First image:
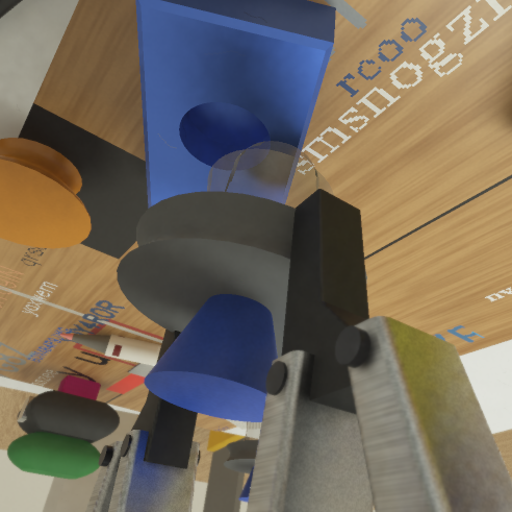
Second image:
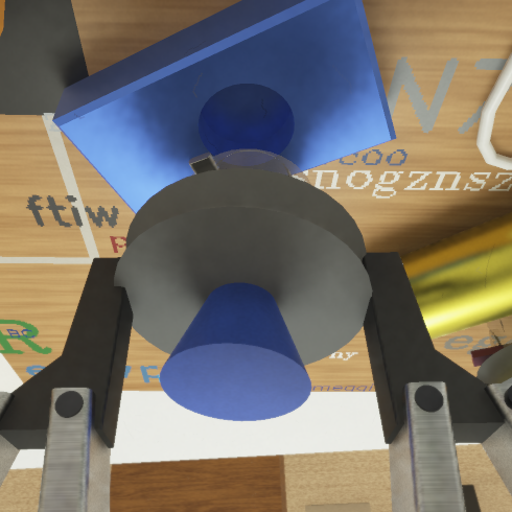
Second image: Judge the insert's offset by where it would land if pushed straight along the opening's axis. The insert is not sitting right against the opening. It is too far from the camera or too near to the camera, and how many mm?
Too far from the camera, by 15.6 mm.
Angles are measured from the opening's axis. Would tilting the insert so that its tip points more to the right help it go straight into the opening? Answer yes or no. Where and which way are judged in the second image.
no
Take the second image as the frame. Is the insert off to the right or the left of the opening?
It's off to the right.
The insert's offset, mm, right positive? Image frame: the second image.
0.9 mm
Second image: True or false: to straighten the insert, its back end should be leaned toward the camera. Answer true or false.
false
